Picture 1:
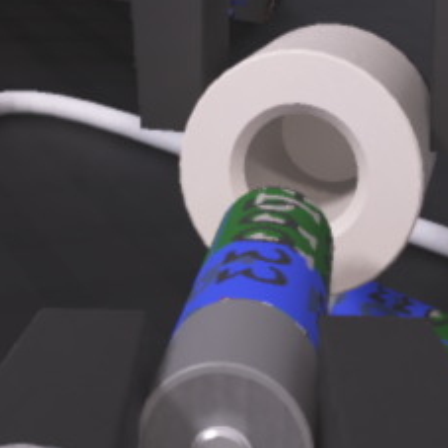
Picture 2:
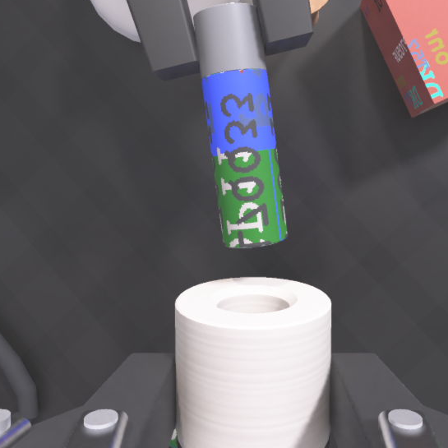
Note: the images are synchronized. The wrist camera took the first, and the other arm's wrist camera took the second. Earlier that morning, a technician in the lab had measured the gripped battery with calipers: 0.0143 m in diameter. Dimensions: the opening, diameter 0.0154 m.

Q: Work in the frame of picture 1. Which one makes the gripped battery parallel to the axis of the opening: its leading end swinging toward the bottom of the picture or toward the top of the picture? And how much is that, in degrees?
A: Down, 1 degree
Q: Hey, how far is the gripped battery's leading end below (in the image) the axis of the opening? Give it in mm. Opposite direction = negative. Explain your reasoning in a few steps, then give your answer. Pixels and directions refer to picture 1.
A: Leading end at [275, 244], opening at [298, 174]
Gap along the axis ≈ 10.9 mm
Pushed straight in, it lands at [292, 218]
Its miss has a component of 44.5 px toward the bottom of the picture
Scale that way ≈ 7.68 px/mm
Offset = 44.5 / 7.68 = 5.8 mm
=> 5.8
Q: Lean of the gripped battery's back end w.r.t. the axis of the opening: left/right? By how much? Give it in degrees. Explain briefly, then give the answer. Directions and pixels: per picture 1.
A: Leading end at [275, 244]
30 mm back along its center line: [249, 348]
If it were straight, that would be at [209, 341]
The difference has a component of 39.3 px right
At about 10.2 px/mm, that's 39.3 / 10.2 = 3.9 mm
Its back end leans asin(3.9 / 30) = 7° that way, so its leading end points left
=> Right, 7 degrees
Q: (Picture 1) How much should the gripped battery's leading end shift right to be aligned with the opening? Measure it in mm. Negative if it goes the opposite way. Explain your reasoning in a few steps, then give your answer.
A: Leading end at [275, 244], opening at [298, 174]
Gap along the axis ≈ 10.9 mm
Pushed straight in, it lands at [292, 218]
Its miss has a component of 5.4 px left
Scale that way ≈ 7.53 px/mm
Offset = 5.4 / 7.53 = 0.7 mm
=> 0.7
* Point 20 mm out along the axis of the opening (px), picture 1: [264, 218]
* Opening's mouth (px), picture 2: [253, 297]
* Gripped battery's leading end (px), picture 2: [255, 241]
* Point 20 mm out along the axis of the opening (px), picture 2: [253, 203]
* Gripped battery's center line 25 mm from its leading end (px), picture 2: [241, 128]
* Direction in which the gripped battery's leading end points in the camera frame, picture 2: [0.13, 0.99, 0.06]
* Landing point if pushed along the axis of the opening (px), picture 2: [255, 289]
